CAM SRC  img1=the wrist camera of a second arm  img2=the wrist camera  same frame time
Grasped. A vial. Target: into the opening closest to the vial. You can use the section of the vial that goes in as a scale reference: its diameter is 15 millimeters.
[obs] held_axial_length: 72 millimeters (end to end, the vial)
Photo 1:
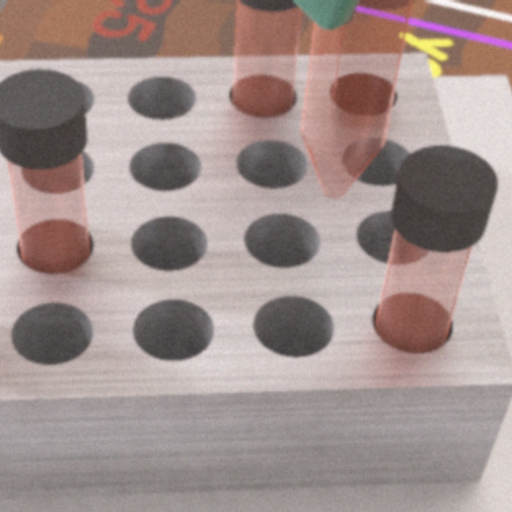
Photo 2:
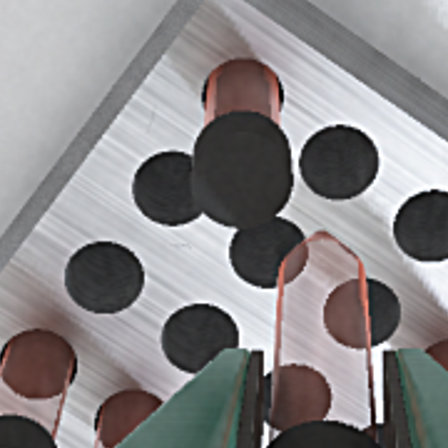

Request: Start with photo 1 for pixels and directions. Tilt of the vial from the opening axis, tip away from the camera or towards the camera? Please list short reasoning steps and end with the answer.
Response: If it were straight, the vial would be seen about 47° from end-on
It's seen about 51° from end-on
Its back end leans 51 - 47 = 4° away from the camera, so its tip points towards the camera
Final answer: Towards

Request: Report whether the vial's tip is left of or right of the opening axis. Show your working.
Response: Tip at (333, 192), opening at (293, 326)
Gap along the axis ≈ 34.6 mm
Pushed straight in, it lands at (316, 314)
Its miss has a component of 20.6 px right
Scale that way ≈ 4.8 px/mm
Offset = 20.6 / 4.8 = 4.3 mm
Final answer: Right

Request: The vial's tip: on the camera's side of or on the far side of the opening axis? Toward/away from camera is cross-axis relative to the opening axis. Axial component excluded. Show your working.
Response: Photo 1: tip at (333, 192), opening at (293, 326)
Photo 2: tip at (321, 239), opening at (339, 162)
Let g be the gap along the axis, d the offset away from photo 1's camera, and s the offset to the right in photo 1
s ≈ 4.3 mm
In photo 1 it looks 25.5 mm out along the axis: 0.65 g + 0.76 d - 0.01 s = 25.5
In photo 2 it looks -5.6 mm across the axis (right is positive): -0.85 d - 0.53 s = -5.6
Solving: g = 34.7 mm, d = 3.9 mm
Final answer: Far side

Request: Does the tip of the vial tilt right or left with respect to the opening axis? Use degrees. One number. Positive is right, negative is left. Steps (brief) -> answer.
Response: Tip at (333, 192)
30 mm back along its center line: (356, 52)
If it were straight, that would be at (353, 58)
The difference has a component of 2.4 px right
At about 6.05 px/mm, that's 2.4 / 6.05 = 0.4 mm
Its back end leans asin(0.4 / 30) = 1° that way, so its tip points left
Final answer: -1
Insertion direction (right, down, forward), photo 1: [-0.02, 0.61, 0.79]
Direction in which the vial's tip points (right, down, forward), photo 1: [-0.04, 0.65, 0.76]
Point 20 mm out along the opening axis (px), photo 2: (346, 205)
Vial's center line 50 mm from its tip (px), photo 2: (323, 418)
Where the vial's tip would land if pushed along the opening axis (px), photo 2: (311, 160)
